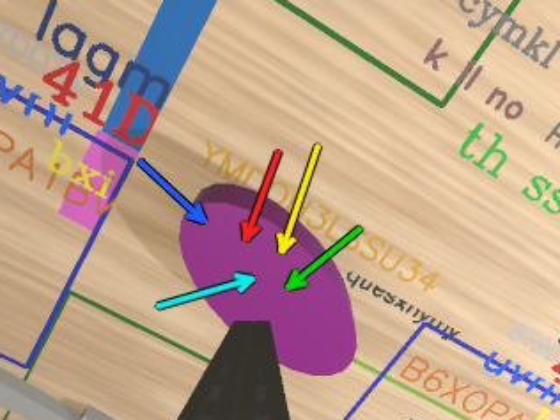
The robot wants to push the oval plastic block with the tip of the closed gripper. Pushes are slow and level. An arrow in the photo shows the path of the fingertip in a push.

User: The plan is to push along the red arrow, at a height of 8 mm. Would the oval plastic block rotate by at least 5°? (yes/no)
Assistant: yes
